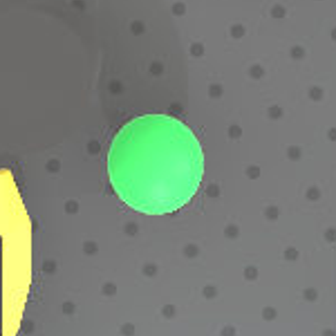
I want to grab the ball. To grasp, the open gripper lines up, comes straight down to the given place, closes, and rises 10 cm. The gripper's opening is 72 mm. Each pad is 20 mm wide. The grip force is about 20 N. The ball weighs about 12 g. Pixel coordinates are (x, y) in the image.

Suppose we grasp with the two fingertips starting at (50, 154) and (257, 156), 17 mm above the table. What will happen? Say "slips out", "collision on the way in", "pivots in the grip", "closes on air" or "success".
success
